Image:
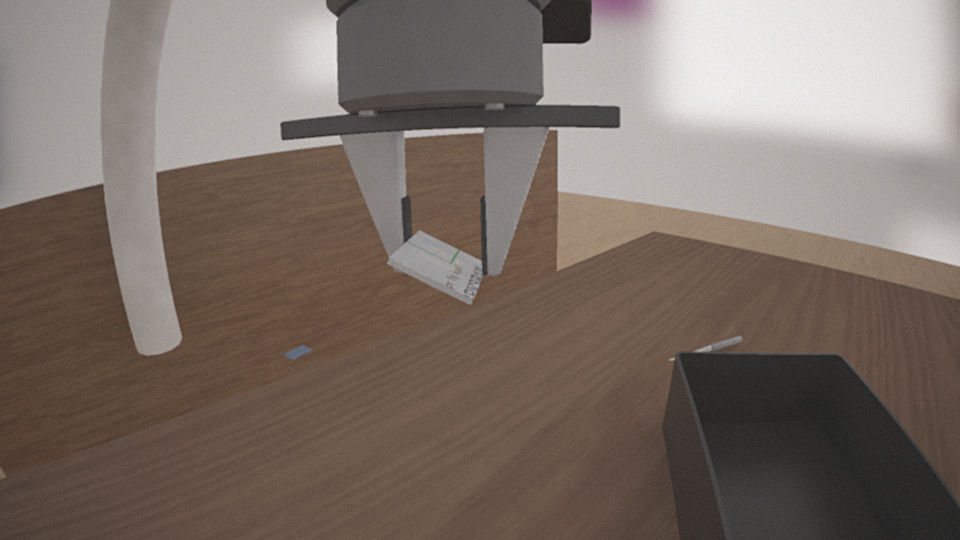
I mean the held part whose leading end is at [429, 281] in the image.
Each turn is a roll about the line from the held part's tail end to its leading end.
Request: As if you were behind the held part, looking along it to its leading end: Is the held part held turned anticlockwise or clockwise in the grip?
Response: Anticlockwise

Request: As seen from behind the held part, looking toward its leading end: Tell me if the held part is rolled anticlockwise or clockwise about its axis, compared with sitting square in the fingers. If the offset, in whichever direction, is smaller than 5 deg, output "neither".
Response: Anticlockwise

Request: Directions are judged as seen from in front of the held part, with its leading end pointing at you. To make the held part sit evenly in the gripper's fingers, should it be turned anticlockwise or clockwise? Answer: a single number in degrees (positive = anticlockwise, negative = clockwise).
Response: 27

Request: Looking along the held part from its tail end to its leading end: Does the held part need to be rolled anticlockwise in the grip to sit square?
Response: No
